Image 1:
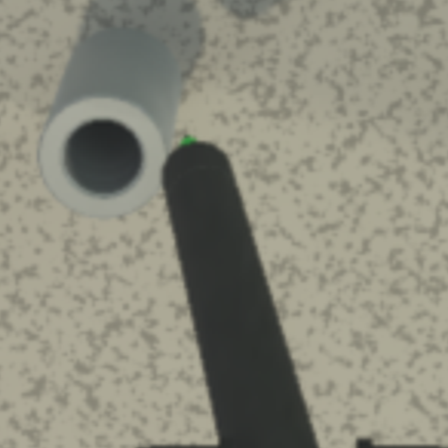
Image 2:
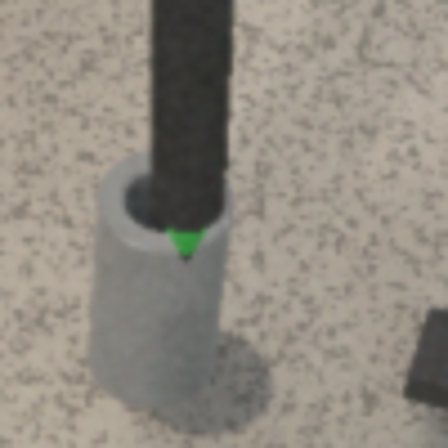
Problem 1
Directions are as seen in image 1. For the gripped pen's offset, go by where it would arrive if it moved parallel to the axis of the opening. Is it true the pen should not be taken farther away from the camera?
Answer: No
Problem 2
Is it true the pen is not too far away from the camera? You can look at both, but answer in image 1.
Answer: Yes
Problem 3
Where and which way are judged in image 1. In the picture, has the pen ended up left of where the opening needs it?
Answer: No
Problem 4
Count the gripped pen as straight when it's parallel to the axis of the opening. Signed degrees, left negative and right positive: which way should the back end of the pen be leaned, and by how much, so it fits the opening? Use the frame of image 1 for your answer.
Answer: -8°
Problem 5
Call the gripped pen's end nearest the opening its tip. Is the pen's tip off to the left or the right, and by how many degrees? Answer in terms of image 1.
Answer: The left, 8°
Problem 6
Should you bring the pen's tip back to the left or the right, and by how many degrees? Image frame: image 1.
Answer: The right, 8°
